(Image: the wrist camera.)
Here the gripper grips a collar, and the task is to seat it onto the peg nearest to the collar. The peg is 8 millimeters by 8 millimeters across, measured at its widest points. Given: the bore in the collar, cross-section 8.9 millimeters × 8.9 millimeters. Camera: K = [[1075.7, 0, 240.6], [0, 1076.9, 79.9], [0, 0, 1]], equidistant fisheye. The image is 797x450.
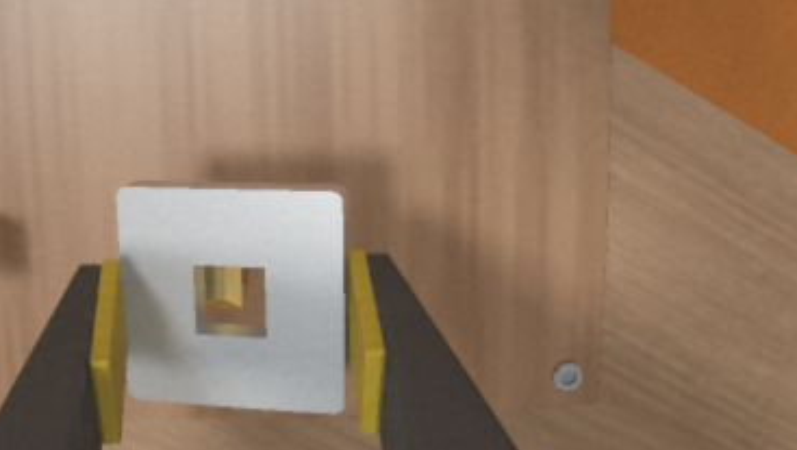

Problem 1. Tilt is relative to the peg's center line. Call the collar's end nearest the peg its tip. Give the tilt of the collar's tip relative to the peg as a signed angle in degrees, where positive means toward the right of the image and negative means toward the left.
+11°
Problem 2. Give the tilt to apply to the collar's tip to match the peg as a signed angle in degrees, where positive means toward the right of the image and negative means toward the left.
-11°
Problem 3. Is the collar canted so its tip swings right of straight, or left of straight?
Right
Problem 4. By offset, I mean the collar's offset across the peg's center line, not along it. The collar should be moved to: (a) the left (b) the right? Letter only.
a
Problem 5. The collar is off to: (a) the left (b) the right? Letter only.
b
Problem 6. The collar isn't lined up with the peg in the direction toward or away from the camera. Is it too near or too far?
Too near
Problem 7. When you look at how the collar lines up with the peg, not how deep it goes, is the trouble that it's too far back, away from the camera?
No
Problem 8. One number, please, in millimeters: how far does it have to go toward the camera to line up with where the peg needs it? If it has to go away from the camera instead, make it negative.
-1.5 mm
